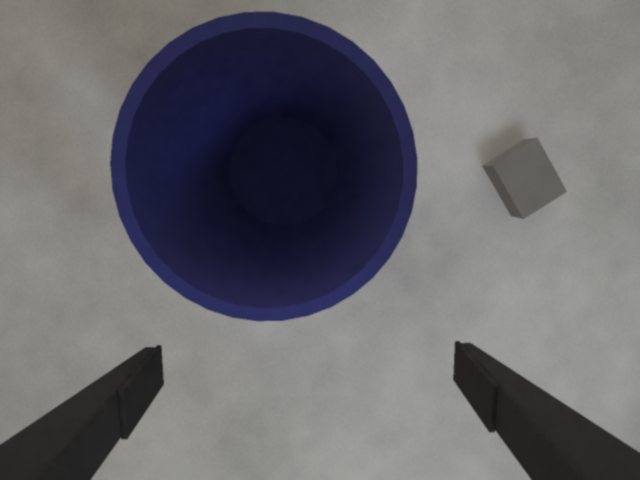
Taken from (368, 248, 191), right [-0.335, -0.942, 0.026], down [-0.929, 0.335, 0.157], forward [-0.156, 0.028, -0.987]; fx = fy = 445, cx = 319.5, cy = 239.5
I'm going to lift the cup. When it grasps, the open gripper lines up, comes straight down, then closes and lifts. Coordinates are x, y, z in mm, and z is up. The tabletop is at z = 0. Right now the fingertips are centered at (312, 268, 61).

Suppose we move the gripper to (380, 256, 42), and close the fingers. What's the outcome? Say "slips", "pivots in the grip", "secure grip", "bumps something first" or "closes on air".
secure grip

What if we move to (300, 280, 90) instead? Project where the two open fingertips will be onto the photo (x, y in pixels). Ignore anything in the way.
(99, 474) and (458, 467)

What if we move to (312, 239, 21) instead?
(263, 296) and (489, 294)

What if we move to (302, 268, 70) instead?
(167, 411) and (474, 406)

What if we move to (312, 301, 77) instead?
(33, 429) and (361, 423)

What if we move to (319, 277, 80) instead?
(98, 386) and (436, 380)

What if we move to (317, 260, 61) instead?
(182, 341) and (474, 337)

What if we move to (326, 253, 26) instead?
(215, 279) and (450, 277)
